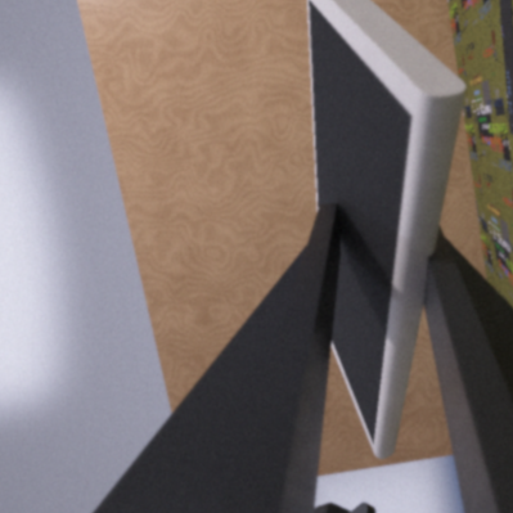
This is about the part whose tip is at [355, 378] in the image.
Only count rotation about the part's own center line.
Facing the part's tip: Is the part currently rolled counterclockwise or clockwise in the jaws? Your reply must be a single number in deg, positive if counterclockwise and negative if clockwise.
-22
